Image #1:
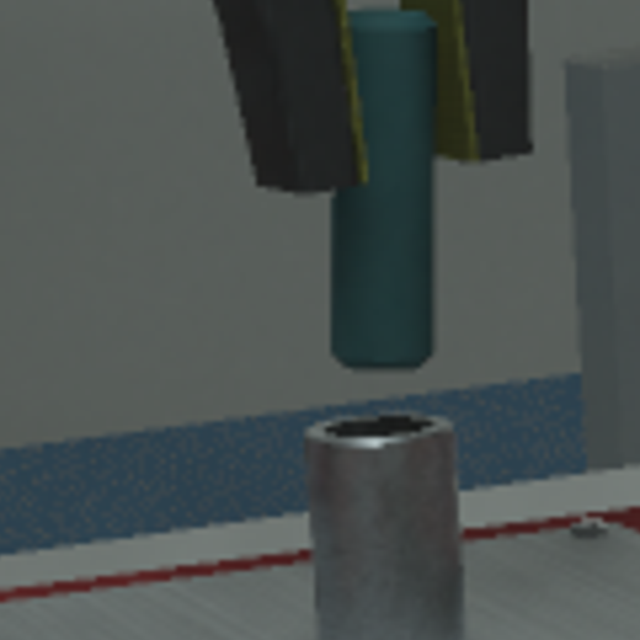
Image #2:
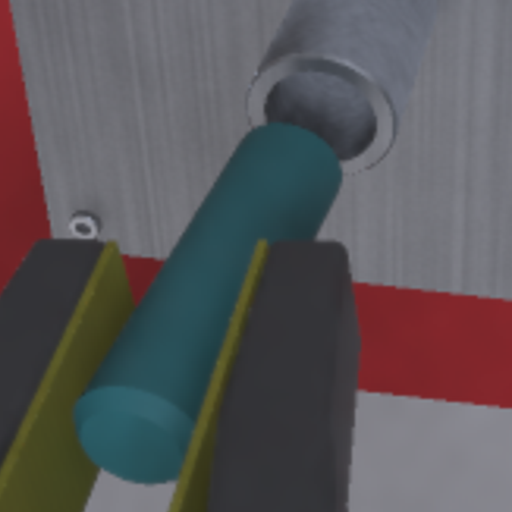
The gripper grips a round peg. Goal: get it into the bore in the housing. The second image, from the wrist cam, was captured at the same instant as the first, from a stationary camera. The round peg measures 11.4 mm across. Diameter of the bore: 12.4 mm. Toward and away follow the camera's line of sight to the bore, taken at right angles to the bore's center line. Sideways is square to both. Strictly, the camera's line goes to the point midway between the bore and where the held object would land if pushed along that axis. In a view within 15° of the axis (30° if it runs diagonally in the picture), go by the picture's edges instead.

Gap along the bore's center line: 7 mm
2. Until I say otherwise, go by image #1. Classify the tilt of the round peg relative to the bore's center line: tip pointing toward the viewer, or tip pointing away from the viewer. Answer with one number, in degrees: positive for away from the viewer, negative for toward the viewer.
-0.9
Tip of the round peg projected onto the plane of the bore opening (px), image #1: (386, 425)
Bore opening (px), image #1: (378, 427)
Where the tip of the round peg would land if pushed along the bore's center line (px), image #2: (310, 121)
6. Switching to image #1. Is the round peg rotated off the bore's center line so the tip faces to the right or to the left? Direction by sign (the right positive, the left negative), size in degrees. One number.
-4.1
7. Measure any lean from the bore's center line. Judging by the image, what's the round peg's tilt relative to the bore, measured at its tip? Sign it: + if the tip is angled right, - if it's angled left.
-4.1°
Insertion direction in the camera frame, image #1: [0.05, 0.97, 0.25]
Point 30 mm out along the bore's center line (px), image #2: (237, 314)
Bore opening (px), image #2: (320, 118)
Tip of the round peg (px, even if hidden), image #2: (293, 159)
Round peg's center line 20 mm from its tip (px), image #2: (221, 289)
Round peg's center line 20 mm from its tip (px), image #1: (383, 186)
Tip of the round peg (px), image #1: (382, 366)
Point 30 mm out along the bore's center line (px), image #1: (360, 158)
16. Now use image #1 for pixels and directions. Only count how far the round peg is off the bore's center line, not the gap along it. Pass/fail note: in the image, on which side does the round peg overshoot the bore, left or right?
Right
